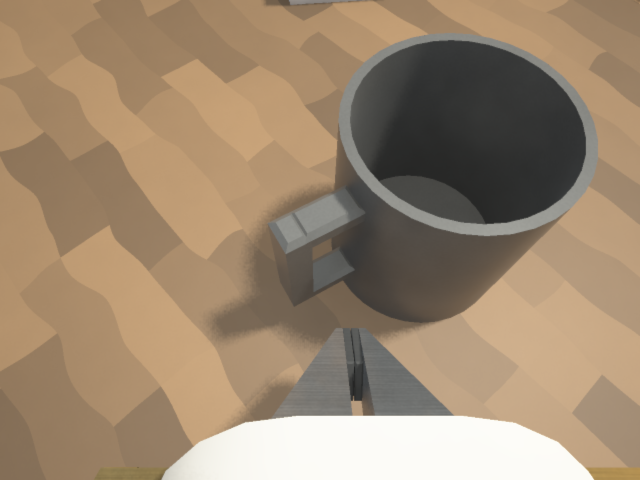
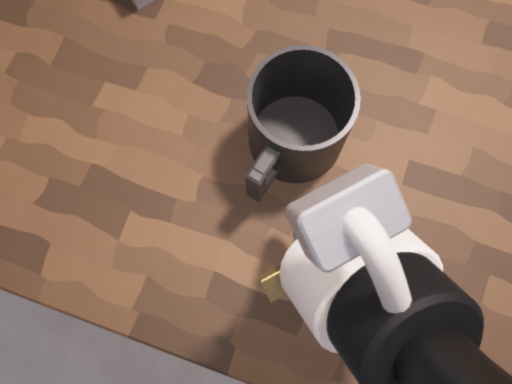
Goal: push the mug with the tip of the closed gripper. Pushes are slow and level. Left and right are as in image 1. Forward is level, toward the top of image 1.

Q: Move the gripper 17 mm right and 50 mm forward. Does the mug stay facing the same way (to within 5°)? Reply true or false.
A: false

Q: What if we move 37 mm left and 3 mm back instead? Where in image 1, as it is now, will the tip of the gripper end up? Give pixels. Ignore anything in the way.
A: [233, 355]

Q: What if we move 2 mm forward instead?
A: [349, 340]
